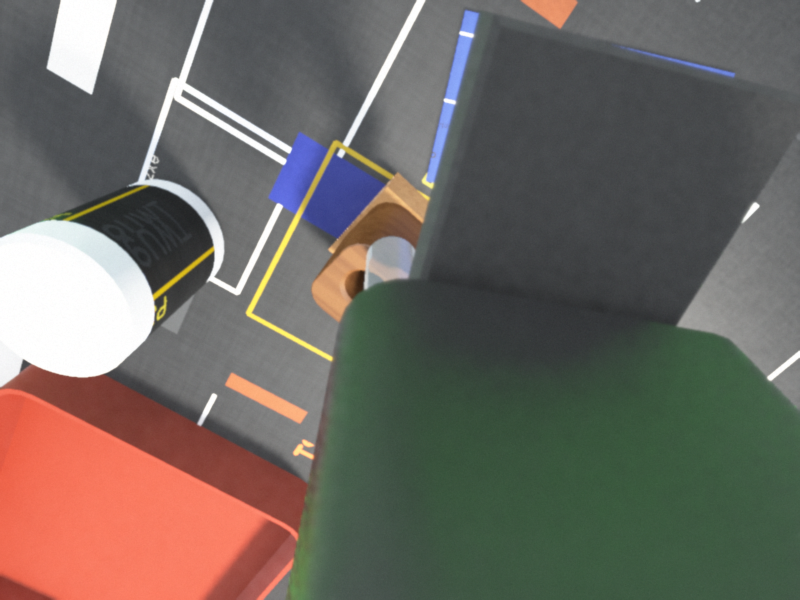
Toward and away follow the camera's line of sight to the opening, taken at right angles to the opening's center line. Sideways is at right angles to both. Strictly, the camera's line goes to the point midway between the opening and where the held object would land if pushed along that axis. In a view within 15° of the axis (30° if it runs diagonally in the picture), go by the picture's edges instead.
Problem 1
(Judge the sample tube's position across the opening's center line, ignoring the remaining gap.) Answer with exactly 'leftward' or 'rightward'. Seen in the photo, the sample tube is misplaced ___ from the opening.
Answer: rightward
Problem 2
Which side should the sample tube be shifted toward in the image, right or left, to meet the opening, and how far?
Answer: Left, 2 mm
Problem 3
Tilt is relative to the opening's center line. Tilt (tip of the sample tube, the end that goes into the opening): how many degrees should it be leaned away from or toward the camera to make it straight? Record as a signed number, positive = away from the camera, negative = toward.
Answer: -13.9°
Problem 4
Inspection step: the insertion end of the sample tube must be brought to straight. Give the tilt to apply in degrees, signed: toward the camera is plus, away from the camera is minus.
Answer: 13.9°
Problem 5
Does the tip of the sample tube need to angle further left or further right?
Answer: Further right
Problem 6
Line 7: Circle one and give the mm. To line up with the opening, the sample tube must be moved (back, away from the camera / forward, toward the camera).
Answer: Back, away from the camera, 20 mm
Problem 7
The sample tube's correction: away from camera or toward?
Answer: Away from the camera.
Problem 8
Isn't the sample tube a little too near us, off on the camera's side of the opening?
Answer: Yes
